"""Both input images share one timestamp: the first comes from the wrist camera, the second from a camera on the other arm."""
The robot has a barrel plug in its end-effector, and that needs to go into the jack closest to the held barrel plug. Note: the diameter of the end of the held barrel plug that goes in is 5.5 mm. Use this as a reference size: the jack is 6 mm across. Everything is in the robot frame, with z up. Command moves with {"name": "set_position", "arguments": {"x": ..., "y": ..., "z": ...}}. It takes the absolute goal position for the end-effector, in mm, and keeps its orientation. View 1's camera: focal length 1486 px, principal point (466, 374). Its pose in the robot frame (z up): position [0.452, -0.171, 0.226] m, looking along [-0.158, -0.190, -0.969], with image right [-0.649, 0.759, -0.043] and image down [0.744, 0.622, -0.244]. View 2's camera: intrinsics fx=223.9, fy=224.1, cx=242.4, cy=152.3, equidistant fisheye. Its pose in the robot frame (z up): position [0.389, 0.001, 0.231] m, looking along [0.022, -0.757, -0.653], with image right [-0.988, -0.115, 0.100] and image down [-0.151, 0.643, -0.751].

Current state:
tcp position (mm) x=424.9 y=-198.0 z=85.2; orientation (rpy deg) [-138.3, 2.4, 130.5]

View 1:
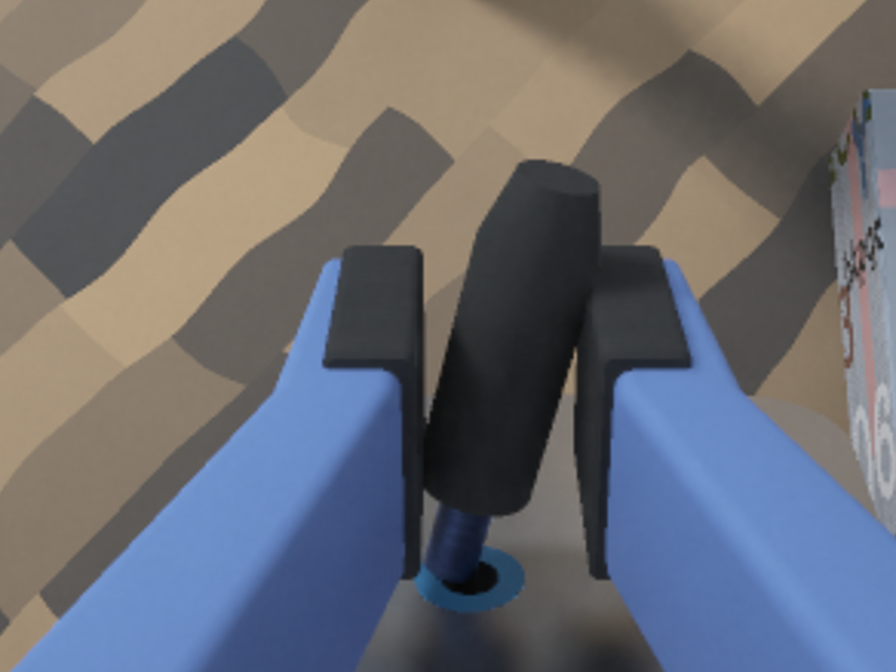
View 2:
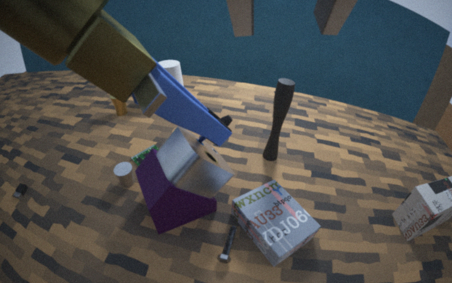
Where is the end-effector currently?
x=424.9 y=-198.0 z=85.2
